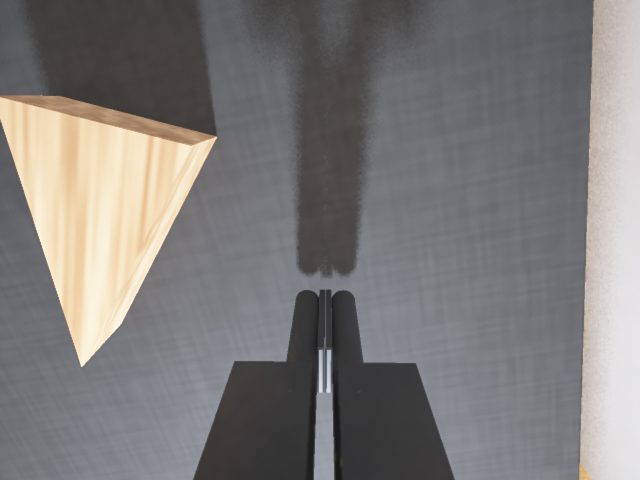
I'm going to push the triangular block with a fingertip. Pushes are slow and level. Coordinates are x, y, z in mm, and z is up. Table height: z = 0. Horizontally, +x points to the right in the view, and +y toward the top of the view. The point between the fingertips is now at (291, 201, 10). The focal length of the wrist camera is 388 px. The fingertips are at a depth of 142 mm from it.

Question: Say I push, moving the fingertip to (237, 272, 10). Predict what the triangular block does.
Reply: It slides, and turns counterclockwise by about 40° (seen from above).

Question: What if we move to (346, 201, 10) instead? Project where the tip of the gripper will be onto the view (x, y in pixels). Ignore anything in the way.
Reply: (476, 310)
